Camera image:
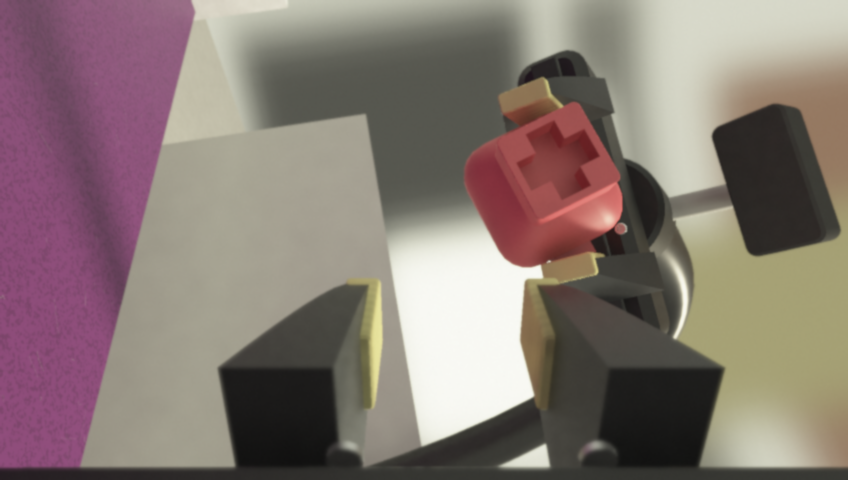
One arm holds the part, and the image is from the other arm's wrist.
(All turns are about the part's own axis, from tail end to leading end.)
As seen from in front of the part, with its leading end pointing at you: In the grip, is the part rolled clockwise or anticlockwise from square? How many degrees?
anticlockwise, 14°

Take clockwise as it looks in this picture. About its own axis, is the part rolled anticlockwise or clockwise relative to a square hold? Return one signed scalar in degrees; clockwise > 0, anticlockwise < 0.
-14
